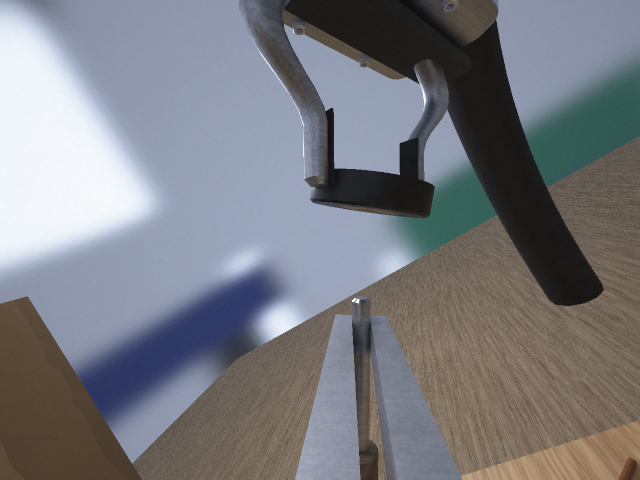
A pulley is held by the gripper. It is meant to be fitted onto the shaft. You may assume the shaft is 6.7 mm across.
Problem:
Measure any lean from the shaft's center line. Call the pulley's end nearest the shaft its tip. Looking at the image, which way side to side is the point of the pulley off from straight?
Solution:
Left

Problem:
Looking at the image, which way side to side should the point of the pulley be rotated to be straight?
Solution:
Right

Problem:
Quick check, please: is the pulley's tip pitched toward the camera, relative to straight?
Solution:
No

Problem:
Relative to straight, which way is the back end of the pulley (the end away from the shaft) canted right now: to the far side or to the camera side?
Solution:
Camera side

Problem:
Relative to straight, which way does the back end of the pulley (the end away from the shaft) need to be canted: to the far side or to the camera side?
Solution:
Far side

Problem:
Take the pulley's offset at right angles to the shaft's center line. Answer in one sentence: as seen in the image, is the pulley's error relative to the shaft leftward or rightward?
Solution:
Its error is rightward.

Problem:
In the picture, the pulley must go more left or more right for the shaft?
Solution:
More left
